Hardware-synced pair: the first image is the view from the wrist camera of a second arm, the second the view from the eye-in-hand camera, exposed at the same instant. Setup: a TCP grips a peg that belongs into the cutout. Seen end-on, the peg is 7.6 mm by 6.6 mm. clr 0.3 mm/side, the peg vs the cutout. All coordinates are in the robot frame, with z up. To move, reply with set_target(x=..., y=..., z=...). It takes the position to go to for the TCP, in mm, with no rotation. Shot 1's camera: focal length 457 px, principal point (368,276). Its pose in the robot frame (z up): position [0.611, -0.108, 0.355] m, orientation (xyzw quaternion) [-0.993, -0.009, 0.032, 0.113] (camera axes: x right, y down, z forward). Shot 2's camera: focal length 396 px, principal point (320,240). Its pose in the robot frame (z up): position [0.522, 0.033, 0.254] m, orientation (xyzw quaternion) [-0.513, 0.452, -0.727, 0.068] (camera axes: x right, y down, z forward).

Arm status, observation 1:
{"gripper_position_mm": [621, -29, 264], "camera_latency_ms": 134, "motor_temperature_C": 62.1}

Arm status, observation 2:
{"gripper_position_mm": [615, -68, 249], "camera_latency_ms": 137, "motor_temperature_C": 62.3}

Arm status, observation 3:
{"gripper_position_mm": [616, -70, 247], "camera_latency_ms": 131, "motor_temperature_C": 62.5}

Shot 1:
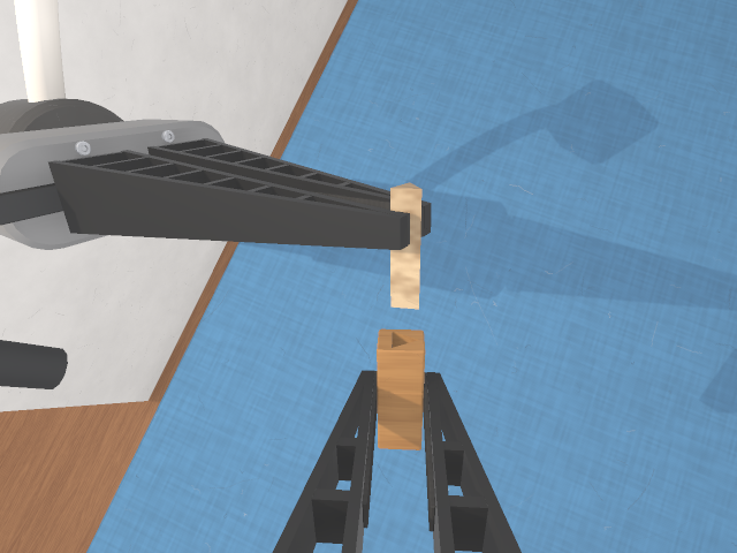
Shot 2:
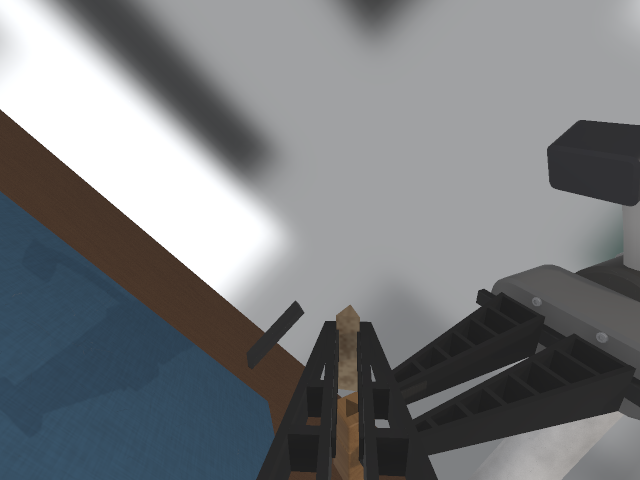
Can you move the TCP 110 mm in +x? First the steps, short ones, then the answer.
Now at [616, -70, 247]
Move by [110, 0, 0]
x: 616 + 110 = 726
y: -70 + 0 = -70
z: 247 + 0 = 247
Answer: set_target(x=726, y=-70, z=247)
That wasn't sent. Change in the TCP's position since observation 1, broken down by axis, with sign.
[-5, -41, -17]
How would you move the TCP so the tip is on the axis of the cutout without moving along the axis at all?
set_target(x=615, y=-71, z=248)
